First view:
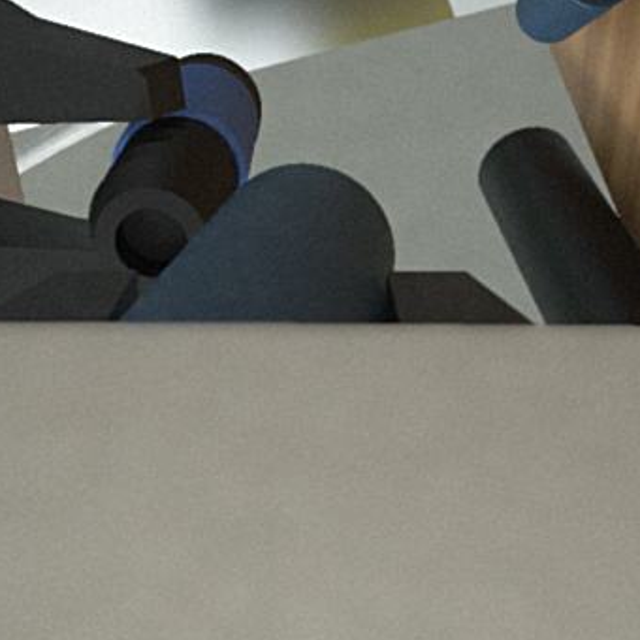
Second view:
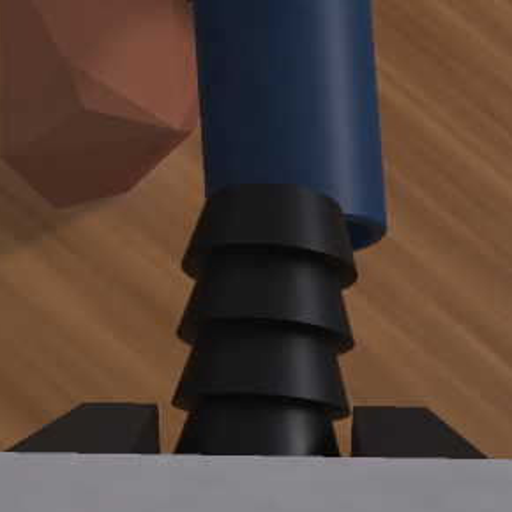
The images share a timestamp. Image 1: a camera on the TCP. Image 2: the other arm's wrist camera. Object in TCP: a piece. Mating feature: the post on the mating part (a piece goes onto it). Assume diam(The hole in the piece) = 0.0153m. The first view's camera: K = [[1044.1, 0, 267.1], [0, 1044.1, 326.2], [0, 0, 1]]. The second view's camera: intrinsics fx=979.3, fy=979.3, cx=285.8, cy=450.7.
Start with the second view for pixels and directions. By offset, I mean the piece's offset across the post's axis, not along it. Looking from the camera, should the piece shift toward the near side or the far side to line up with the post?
Near side

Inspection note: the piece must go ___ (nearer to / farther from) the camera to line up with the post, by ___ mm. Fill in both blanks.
Nearer to, 15 mm

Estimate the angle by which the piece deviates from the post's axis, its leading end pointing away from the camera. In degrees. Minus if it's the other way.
5

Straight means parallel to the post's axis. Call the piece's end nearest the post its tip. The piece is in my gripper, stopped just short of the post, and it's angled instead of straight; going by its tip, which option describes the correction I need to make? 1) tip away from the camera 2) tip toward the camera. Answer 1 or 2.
2

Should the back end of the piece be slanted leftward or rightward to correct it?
It should be slanted rightward.

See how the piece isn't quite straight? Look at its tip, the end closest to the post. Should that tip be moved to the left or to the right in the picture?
Left
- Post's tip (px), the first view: (151, 243)
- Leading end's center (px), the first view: (302, 254)
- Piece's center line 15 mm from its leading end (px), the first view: (283, 297)
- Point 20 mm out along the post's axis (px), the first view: (117, 326)
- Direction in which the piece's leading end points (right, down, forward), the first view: [0.14, -0.31, 0.94]
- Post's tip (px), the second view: (273, 209)
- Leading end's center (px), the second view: (297, 241)
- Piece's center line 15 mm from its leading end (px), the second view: (287, 94)
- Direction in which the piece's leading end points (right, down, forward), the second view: [0.07, 1.00, -0.04]
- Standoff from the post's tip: 0.3 cm
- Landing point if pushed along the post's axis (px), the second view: (296, 266)
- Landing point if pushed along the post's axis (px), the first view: (303, 245)
